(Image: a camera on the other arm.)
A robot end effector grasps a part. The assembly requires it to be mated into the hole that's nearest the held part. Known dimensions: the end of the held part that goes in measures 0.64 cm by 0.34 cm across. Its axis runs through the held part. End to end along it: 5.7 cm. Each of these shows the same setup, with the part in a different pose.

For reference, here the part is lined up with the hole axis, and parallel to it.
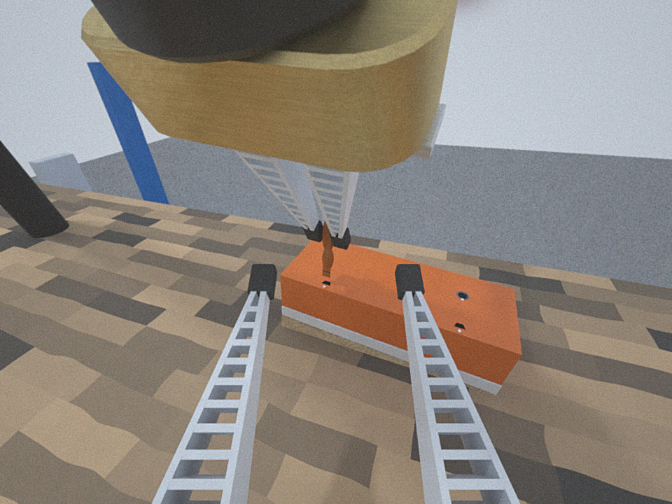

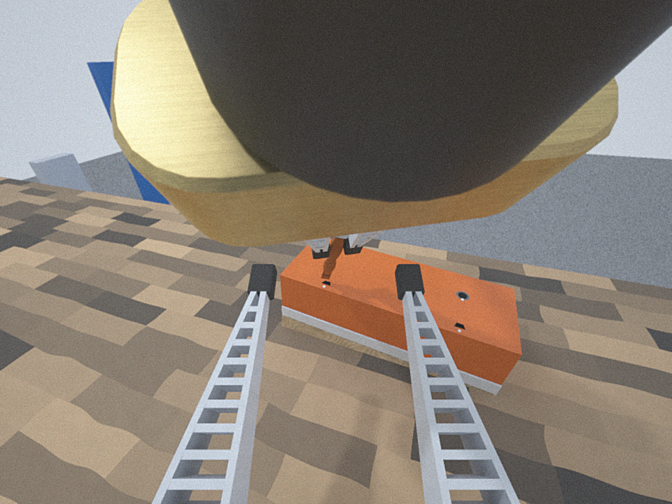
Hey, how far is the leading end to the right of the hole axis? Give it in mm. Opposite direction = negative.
-1
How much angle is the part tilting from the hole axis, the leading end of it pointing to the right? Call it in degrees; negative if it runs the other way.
-10
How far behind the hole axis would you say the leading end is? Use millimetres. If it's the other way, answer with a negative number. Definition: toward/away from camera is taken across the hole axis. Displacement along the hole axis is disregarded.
-2

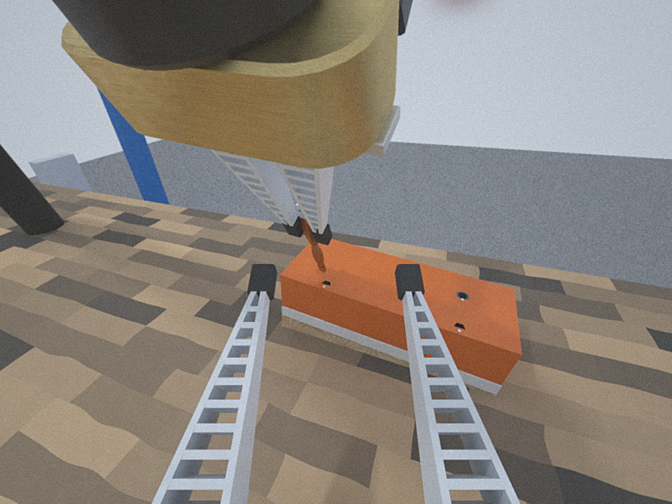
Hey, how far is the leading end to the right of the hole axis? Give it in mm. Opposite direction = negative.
-3
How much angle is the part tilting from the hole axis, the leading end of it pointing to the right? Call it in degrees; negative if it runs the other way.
17
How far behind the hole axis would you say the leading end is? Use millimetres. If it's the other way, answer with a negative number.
7

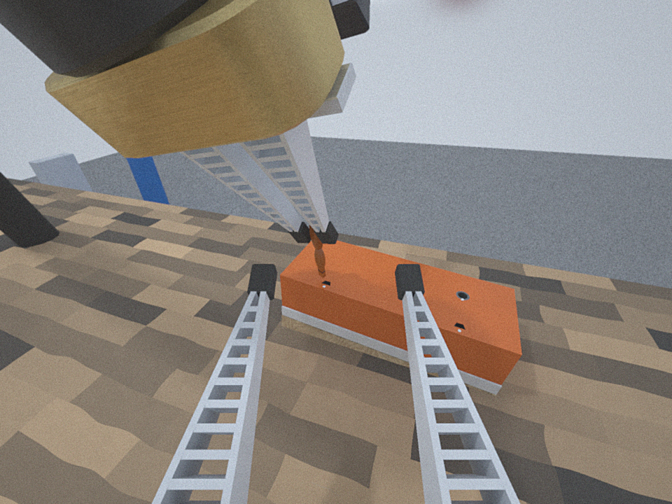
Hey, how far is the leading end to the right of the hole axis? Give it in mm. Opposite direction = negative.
-3
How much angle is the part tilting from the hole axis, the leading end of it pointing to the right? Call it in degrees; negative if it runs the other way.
9
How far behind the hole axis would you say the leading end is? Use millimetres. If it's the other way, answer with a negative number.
3

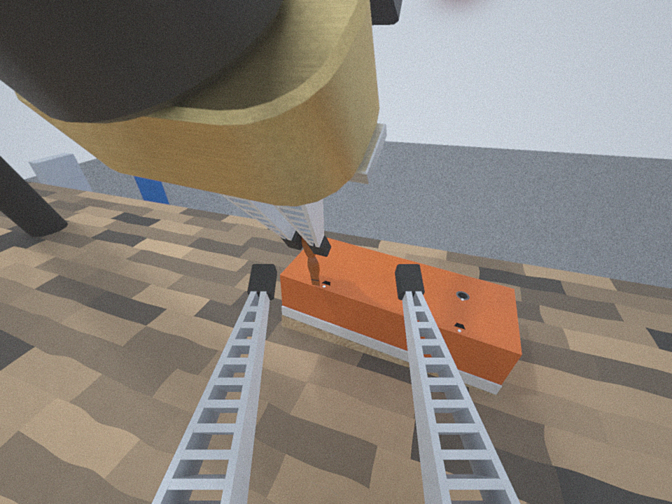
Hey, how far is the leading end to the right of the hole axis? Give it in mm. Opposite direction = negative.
-7
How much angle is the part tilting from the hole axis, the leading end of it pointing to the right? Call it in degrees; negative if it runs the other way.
10
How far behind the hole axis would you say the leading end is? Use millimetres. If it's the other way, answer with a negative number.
-5

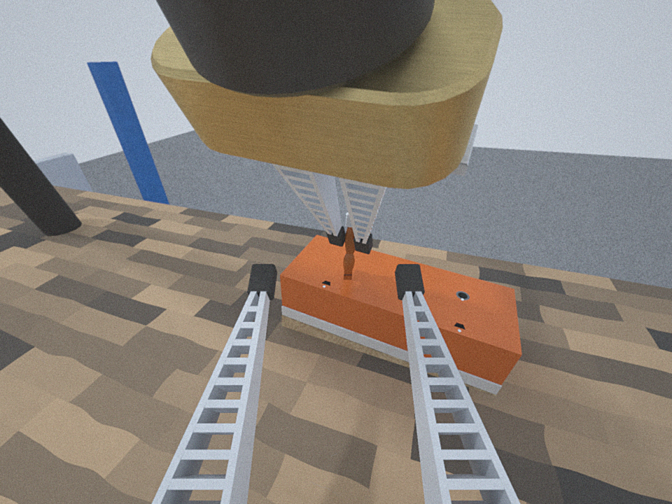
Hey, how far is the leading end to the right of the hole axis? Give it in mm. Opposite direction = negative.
16
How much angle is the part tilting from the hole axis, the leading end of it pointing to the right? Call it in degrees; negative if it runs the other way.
0
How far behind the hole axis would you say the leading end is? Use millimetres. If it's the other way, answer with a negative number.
7

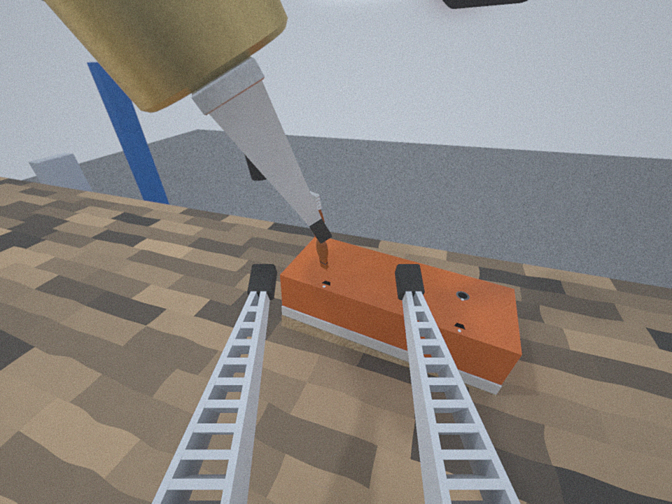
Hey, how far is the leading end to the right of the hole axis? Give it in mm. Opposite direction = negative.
-2
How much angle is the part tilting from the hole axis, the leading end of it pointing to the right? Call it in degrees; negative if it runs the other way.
10
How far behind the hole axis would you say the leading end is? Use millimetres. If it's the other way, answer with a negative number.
-4

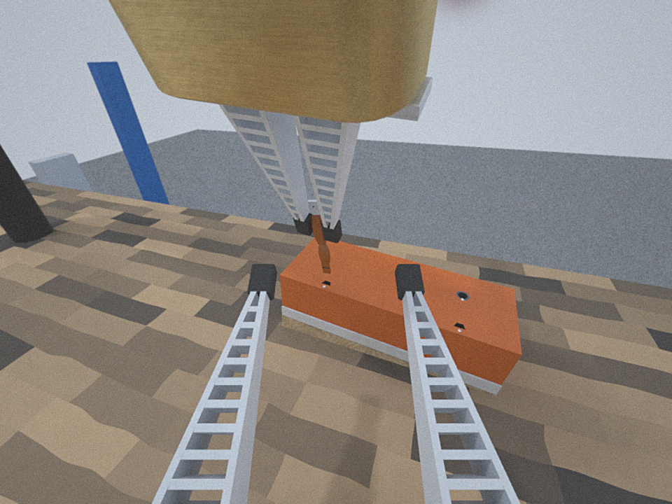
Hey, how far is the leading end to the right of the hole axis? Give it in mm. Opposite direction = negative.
0
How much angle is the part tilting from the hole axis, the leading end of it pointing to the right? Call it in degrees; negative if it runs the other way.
11
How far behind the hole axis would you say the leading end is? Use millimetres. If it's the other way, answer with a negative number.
1
